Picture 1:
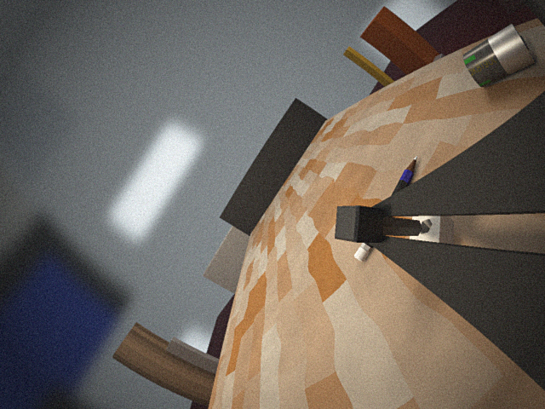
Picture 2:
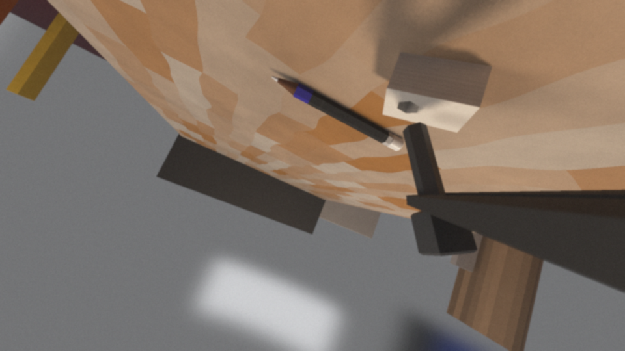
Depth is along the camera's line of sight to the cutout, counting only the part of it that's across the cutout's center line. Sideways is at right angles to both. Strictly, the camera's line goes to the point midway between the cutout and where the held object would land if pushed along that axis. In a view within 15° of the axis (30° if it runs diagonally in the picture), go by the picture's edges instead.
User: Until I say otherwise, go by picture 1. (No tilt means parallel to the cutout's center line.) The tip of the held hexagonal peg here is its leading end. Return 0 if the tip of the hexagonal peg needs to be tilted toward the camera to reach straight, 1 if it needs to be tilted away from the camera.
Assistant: 0
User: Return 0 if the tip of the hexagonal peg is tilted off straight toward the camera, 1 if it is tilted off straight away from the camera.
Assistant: 1
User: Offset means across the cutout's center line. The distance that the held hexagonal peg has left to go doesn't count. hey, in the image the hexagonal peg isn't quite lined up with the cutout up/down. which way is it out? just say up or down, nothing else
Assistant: down
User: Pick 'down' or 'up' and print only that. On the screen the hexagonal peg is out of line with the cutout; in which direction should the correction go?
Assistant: up
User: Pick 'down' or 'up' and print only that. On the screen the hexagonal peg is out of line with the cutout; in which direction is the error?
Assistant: down
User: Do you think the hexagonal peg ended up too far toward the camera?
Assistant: Yes
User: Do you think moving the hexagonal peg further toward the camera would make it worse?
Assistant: Yes
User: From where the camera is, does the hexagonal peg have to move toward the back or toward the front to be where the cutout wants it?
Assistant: back
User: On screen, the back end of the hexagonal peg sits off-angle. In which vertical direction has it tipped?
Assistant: Down
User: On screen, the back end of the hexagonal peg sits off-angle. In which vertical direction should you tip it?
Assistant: Up
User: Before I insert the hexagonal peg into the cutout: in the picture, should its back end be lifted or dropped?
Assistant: Lifted
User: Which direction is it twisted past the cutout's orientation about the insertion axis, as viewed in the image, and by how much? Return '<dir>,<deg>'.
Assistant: clockwise,16.3
